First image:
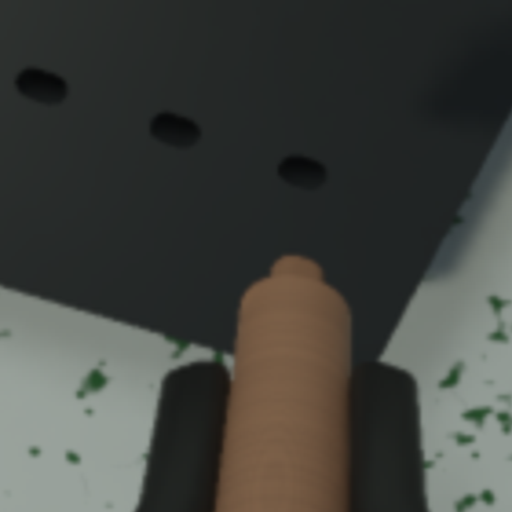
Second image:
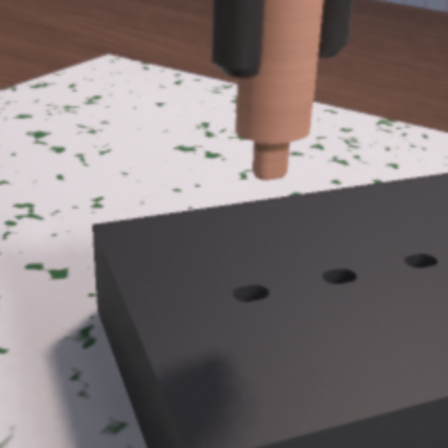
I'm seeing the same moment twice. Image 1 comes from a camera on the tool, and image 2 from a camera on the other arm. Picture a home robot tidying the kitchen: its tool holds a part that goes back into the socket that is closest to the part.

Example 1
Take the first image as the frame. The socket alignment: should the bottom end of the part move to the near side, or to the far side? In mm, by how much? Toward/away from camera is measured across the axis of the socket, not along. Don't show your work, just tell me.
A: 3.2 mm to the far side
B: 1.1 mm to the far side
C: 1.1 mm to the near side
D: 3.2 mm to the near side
A
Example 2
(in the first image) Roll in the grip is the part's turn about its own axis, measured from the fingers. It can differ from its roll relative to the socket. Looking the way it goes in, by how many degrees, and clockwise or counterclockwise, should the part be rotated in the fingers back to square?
It should be rotated 21° counterclockwise back to square.
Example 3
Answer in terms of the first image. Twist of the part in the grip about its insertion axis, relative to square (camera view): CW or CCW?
CW
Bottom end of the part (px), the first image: [298, 269]
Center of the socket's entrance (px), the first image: [302, 172]
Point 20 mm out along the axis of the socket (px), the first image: [298, 258]
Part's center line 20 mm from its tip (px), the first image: [291, 385]
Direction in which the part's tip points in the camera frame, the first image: [-0.01, -0.44, 0.90]
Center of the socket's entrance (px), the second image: [250, 293]
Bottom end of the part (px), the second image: [269, 175]
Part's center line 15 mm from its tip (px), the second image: [275, 92]
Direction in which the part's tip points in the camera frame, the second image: [-0.04, 0.89, 0.46]
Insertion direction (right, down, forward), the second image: [-0.03, 0.89, 0.46]
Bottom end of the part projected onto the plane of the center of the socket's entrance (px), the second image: [261, 301]
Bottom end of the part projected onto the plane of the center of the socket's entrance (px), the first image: [304, 153]
